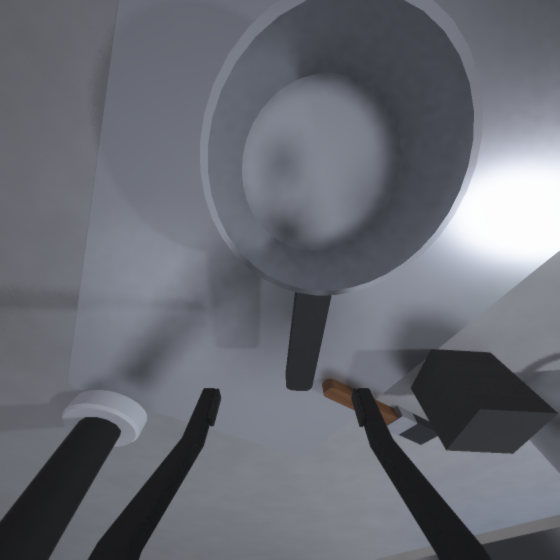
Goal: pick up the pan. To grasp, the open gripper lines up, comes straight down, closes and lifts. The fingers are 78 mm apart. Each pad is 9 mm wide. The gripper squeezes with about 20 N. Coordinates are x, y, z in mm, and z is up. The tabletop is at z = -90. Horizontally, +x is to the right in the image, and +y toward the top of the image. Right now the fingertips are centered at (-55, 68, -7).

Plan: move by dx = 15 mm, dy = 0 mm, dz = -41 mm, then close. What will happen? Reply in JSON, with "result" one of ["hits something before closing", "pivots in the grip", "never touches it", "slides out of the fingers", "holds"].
{"result": "pivots in the grip"}
